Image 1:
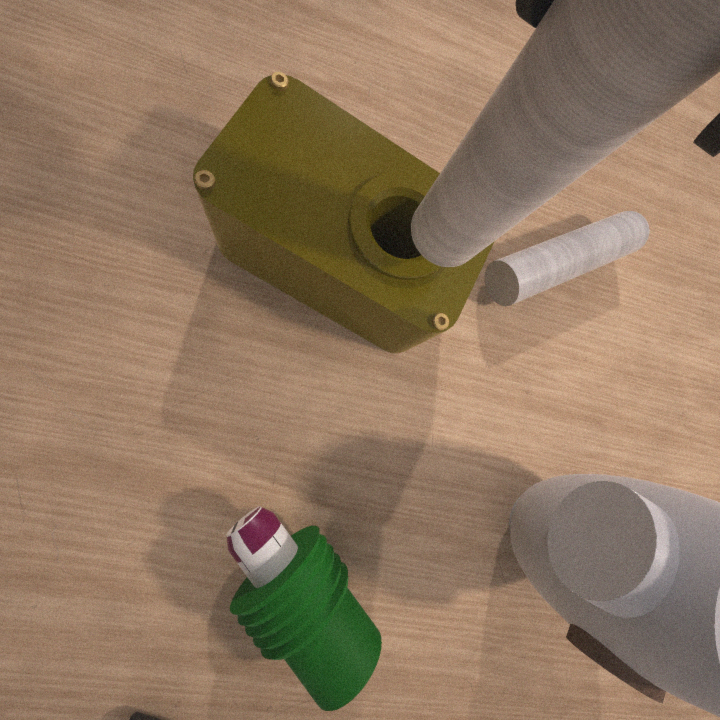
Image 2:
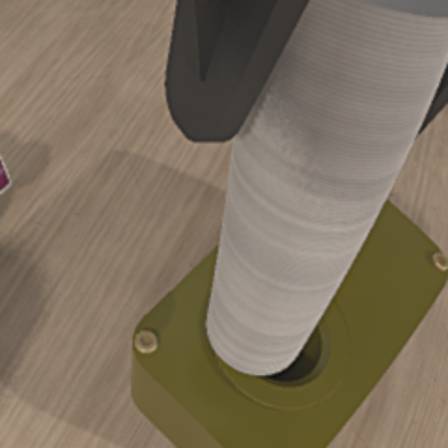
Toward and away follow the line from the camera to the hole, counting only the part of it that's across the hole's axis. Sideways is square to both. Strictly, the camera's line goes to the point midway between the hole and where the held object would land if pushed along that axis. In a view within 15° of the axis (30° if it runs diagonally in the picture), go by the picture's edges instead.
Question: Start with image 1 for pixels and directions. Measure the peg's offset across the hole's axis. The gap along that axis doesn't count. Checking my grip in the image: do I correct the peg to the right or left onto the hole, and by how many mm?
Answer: Left, 12.0 mm
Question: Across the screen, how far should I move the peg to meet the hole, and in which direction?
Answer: 12.0 mm to the left
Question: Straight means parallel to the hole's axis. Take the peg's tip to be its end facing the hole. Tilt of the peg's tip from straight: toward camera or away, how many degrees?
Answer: Away, 4.5°
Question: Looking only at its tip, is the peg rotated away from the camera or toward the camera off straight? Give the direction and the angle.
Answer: Away from the camera, 4.5°
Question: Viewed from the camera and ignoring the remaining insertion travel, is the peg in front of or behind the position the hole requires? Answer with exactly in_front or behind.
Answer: in_front
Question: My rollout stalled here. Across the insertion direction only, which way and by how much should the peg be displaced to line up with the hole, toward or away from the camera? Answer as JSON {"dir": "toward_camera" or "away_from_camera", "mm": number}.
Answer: {"dir": "away_from_camera", "mm": 3.4}
